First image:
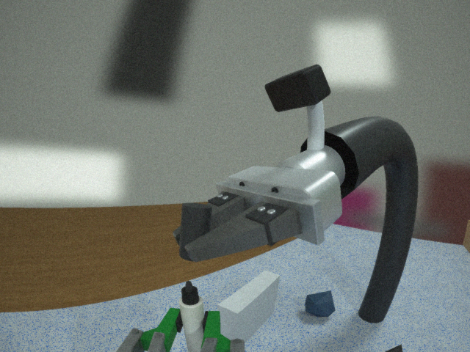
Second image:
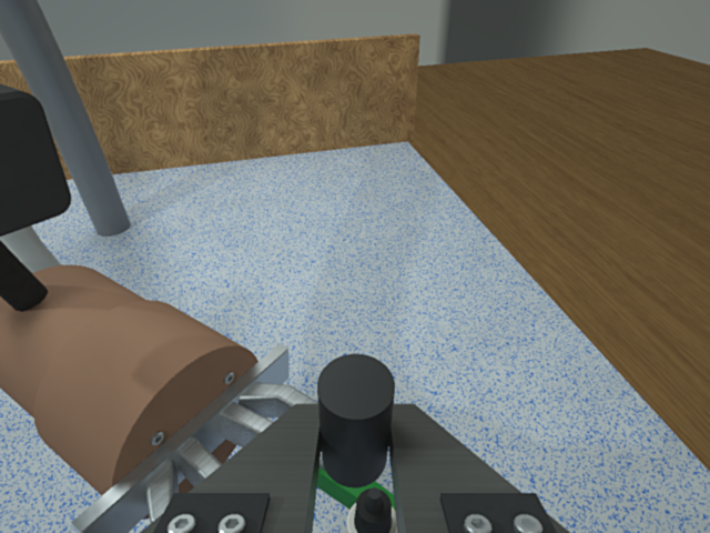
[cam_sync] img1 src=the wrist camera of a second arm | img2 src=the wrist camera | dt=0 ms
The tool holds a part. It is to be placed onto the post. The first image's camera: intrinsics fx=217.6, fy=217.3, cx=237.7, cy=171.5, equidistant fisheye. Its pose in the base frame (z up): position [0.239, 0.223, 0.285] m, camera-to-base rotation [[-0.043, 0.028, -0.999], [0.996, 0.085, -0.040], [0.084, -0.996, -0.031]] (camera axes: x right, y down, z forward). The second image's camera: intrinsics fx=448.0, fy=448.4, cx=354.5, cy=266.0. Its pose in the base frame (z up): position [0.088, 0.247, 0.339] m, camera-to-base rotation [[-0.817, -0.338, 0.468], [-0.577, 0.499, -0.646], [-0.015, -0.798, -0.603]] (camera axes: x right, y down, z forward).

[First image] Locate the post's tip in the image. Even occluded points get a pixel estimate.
x=188, y=282
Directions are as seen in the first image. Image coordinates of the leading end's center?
x=193, y=255
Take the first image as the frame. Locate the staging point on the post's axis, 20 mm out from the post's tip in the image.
x=185, y=254
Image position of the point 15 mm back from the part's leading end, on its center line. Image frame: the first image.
x=195, y=231
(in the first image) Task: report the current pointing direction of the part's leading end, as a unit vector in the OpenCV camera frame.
[-0.10, 0.99, -0.01]
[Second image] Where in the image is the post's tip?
x=374, y=493
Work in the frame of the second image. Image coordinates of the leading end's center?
x=354, y=455
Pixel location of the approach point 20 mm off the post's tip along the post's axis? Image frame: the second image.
x=377, y=448
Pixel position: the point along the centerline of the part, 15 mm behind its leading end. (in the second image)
x=355, y=422
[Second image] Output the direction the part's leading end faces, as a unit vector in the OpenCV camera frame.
[-0.01, 0.77, 0.63]
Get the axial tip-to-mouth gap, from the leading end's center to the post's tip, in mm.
20.8 mm
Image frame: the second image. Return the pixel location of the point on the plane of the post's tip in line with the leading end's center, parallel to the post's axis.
x=353, y=502
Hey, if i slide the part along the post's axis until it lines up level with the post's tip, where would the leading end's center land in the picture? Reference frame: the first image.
x=196, y=285
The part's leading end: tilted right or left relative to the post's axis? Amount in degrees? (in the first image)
Left, 7.1°
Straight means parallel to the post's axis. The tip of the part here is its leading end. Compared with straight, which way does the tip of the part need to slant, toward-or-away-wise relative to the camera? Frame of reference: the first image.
Away from the camera
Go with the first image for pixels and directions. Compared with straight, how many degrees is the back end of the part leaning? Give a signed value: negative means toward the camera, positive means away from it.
+2.5°
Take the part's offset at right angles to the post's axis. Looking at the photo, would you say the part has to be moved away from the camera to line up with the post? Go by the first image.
Yes
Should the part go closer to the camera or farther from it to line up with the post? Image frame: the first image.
Farther
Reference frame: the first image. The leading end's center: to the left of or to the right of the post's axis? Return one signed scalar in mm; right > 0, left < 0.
4.4
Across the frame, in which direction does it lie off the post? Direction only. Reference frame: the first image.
right
